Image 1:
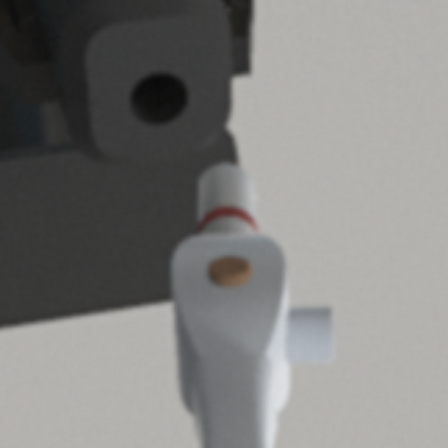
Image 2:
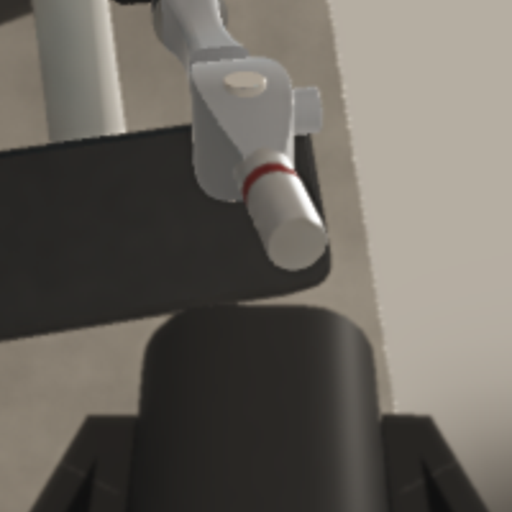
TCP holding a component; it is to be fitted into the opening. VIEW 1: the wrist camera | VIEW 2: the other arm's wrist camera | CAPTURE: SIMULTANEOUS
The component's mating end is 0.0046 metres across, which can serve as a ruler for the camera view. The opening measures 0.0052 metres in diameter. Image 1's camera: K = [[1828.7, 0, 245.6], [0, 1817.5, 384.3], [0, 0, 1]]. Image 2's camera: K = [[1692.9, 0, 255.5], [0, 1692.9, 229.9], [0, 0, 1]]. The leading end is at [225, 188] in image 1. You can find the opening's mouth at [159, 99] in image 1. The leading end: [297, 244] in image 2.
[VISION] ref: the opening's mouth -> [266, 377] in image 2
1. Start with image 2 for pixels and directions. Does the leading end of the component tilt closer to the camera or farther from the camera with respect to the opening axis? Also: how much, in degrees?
closer, 5 deg

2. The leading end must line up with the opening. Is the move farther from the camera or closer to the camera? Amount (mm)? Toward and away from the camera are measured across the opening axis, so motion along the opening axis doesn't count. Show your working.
Leading end at [297, 244], opening at [266, 377]
Gap along the axis ≈ 15.9 mm
Pushed straight in, it lands at [301, 379]
Its miss has a component of 3.0 px farther from the camera
Scale that way ≈ 11.93 px/mm
Offset = 3.0 / 11.93 = 0.3 mm
Final answer: closer, 0.3 mm

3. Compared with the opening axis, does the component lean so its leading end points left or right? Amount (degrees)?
right, 12 deg

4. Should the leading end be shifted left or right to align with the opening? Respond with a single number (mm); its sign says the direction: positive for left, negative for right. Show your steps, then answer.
Leading end at [297, 244], opening at [266, 377]
Gap along the axis ≈ 15.9 mm
Pushed straight in, it lands at [301, 379]
Its miss has a component of 35.2 px right
Scale that way ≈ 15.24 px/mm
Offset = 35.2 / 15.24 = 2.3 mm
Final answer: 2.3
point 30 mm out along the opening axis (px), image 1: [238, 294]
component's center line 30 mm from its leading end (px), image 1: [234, 393]
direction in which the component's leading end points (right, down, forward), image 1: [-0.03, -0.54, 0.84]
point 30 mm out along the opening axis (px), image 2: [264, 143]
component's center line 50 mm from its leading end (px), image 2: [185, 7]
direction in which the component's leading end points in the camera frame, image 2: [0.20, 0.46, -0.86]
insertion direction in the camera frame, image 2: [0.00, 0.56, -0.83]
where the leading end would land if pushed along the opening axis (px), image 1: [185, 93]

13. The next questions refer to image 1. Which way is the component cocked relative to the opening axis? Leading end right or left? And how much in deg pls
right, 9 deg
